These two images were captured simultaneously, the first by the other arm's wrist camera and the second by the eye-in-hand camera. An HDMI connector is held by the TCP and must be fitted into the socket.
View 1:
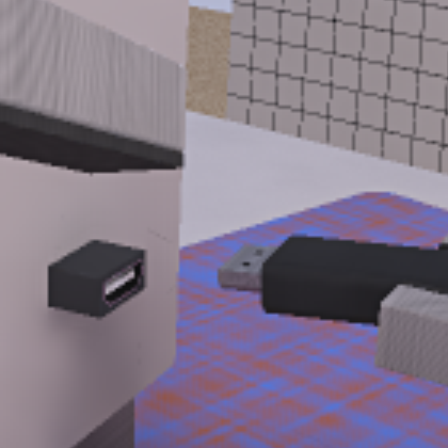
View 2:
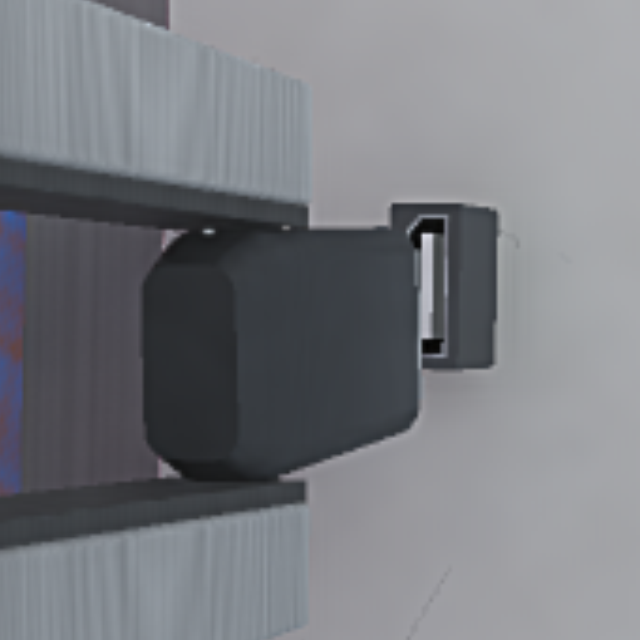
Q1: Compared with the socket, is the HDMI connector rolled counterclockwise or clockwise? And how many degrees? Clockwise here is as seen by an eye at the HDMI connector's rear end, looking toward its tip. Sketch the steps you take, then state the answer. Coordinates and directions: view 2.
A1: Across its tip, its midline runs from (398, 251) to (401, 398)
Matched to the socket, that would run from (399, 251) to (399, 398)
So it's rolled about 2° counterclockwise
=> Counterclockwise, 2 deg
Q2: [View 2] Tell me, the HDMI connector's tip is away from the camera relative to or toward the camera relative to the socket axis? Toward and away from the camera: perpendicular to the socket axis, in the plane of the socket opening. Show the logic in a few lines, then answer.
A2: View 2: tip at (399, 325), socket at (423, 286)
View 1: tip at (231, 267), socket at (123, 283)
Let g be the gap along the axis, d the offset away from view 2's camera, and s the offset downward in view 2
s ≈ 3.9 mm
In view 2 it looks 2.1 mm out along the axis: 0.38 g + 0.92 d - 0.02 s = 2.1
In view 1 it looks 18.7 mm out along the axis: 0.9 g + 0.19 d + 0.4 s = 18.7
Solving: g = 20.3 mm, d = -6.0 mm
=> Toward
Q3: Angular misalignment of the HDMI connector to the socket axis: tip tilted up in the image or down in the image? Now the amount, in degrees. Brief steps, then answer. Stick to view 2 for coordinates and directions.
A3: Tip at (399, 325)
30 mm back along its center line: (278, 347)
If it were straight, that would be at (252, 326)
The difference has a component of 20.1 px down in the image
At about 12.54 px/mm, that's 20.1 / 12.54 = 1.6 mm
Its rear end leans asin(1.6 / 30) = 3° that way, so its tip points up in the image
=> Up, 3 deg
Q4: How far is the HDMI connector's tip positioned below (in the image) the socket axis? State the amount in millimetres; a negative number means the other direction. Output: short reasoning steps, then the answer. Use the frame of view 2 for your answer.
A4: Tip at (399, 325), socket at (423, 286)
Gap along the axis ≈ 20.3 mm
Pushed straight in, it lands at (475, 324)
Its miss has a component of 37.4 px down in the image
Scale that way ≈ 9.47 px/mm
Offset = 37.4 / 9.47 = 3.9 mm
=> 3.9
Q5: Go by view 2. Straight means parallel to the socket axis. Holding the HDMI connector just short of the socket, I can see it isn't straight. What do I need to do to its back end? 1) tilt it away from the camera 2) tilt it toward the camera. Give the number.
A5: 1
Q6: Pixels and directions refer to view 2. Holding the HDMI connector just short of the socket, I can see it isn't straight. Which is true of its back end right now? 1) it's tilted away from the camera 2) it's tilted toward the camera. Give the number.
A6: 2
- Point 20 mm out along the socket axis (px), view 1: (219, 304)
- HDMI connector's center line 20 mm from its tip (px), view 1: (335, 278)
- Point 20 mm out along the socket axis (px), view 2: (344, 282)
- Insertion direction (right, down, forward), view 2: [0.34, 0.01, 0.94]
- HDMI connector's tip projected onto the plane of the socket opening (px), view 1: (133, 247)
